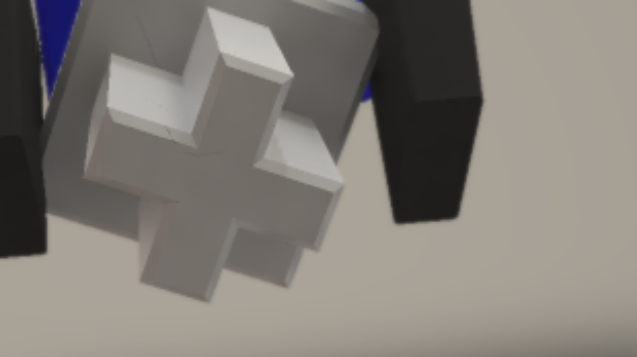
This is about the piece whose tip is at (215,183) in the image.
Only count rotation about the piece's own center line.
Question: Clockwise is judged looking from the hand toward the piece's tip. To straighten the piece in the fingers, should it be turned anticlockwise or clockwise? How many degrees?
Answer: Clockwise, 23 degrees

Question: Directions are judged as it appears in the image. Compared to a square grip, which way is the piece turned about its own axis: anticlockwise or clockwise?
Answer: Clockwise

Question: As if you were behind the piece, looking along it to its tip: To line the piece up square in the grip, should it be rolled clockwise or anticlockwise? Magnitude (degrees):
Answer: Clockwise, 23 degrees

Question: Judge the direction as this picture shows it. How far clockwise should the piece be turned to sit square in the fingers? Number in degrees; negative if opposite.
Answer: -23
